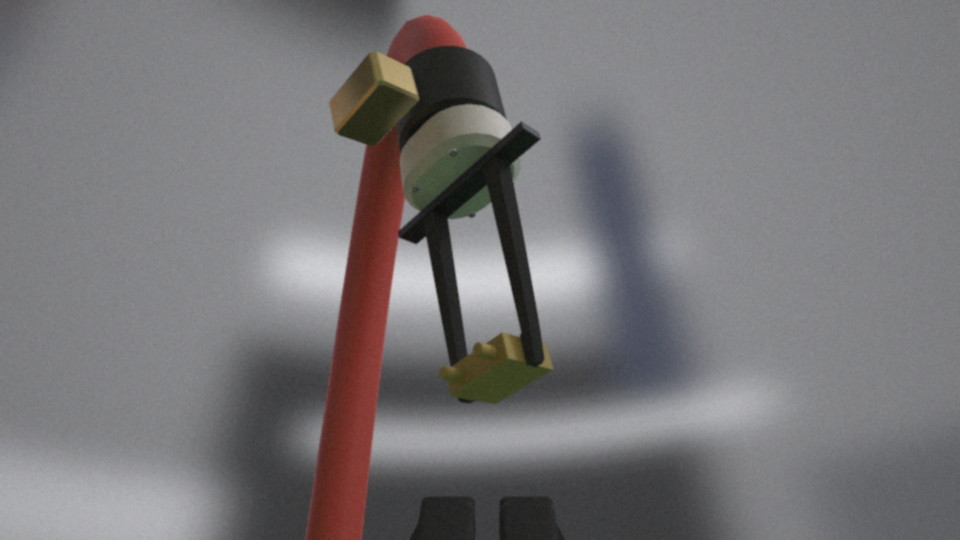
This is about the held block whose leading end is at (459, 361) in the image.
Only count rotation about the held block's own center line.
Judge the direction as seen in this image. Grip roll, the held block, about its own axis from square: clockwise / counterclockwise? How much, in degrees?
Counterclockwise, 2.5°
